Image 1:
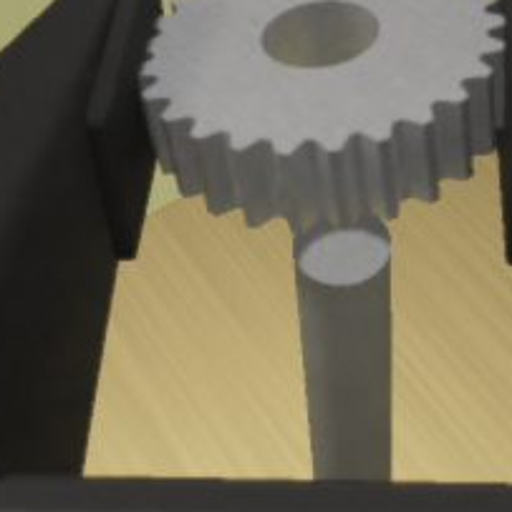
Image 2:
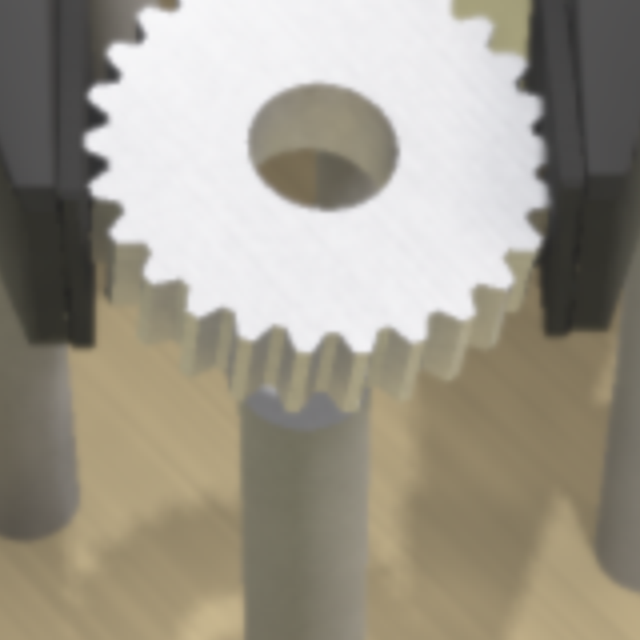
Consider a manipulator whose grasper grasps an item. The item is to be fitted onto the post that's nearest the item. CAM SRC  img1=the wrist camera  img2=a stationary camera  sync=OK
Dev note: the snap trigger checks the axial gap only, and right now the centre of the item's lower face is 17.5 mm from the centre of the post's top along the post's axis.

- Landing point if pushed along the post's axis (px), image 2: (311, 383)
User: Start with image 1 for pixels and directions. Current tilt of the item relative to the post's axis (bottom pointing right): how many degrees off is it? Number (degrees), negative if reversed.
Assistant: 4
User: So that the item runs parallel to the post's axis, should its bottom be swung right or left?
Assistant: Left
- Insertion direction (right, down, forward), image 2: [-0.04, 0.62, 0.79]
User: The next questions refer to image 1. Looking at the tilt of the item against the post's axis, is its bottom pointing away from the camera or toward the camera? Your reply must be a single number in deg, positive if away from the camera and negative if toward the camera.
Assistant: -10
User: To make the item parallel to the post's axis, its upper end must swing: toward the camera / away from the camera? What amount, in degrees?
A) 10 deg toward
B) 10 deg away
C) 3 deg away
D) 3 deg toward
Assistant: A
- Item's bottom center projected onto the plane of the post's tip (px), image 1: (337, 237)
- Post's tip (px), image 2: (304, 376)
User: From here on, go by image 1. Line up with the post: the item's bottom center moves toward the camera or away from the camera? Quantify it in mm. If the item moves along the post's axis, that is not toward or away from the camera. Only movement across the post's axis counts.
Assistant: Toward, 0.6 mm
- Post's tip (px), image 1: (341, 243)
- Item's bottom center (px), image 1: (330, 107)
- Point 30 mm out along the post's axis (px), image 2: (305, 66)
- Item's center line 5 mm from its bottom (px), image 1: (323, 58)
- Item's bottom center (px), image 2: (311, 210)
